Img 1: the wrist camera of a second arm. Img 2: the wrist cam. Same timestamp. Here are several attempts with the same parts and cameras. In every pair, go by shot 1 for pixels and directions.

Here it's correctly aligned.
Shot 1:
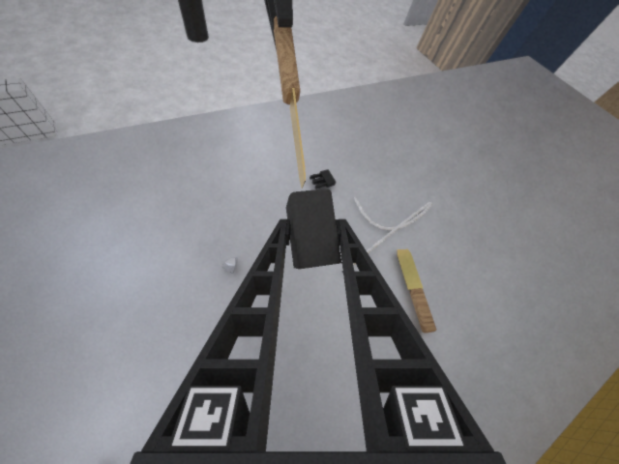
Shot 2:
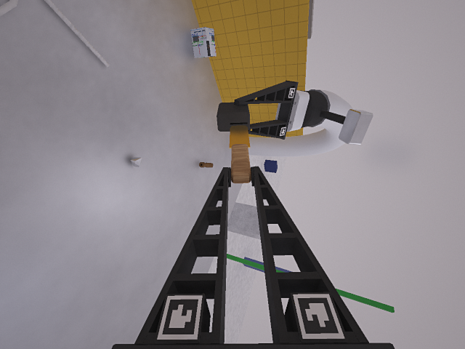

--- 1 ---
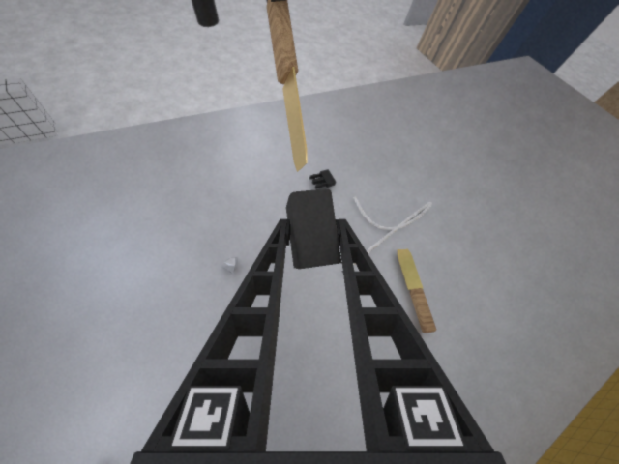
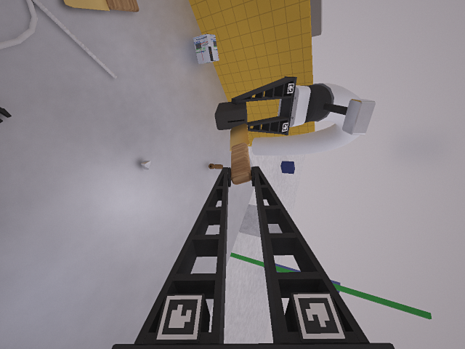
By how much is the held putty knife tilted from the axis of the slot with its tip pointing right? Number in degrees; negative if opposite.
1
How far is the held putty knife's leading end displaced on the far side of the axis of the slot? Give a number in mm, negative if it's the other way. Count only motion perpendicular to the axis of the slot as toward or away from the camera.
-4
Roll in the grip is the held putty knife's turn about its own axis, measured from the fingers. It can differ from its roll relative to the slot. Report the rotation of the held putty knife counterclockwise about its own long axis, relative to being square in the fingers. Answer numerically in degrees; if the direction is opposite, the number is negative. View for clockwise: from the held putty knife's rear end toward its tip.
18
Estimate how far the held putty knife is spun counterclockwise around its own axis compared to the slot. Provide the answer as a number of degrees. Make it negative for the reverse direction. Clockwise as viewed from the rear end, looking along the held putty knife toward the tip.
13
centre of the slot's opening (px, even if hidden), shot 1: (305, 196)
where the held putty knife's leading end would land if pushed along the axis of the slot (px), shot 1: (305, 194)

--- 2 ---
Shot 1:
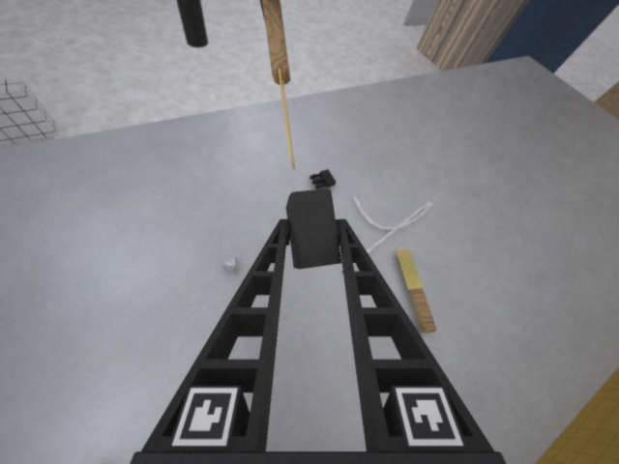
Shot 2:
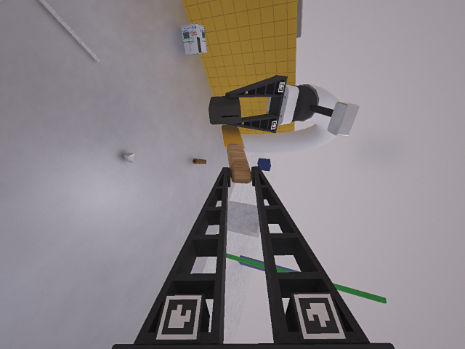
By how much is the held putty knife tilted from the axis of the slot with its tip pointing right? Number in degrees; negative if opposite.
0
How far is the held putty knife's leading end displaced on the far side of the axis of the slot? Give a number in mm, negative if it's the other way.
1
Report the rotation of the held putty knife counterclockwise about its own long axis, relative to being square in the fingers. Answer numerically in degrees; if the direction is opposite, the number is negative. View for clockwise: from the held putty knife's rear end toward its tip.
-12
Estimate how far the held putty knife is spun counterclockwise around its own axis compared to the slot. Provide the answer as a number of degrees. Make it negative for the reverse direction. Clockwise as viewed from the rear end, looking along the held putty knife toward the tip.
-12
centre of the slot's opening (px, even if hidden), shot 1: (305, 196)
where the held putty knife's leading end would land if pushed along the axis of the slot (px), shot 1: (297, 197)
